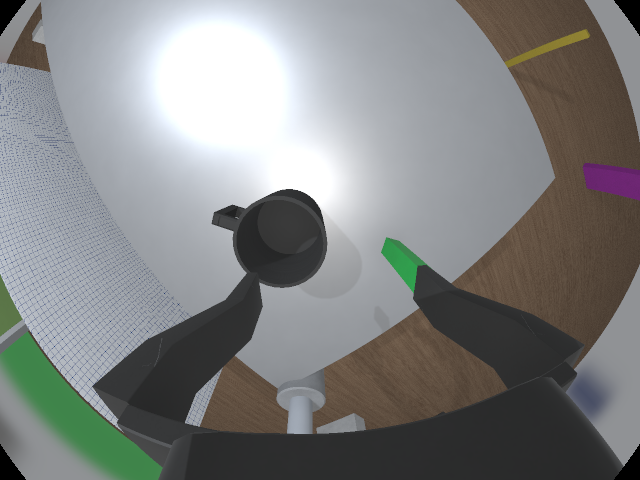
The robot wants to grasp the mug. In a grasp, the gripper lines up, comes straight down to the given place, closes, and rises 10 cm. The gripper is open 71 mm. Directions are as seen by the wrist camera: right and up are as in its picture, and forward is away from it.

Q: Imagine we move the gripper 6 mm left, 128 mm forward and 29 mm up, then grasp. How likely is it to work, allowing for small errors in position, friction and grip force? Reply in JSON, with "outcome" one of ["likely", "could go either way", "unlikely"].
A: {"outcome": "likely"}

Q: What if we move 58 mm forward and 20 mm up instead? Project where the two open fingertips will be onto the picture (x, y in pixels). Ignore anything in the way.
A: (280, 242) and (383, 239)

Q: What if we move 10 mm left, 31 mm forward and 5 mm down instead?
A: (256, 287) and (378, 283)
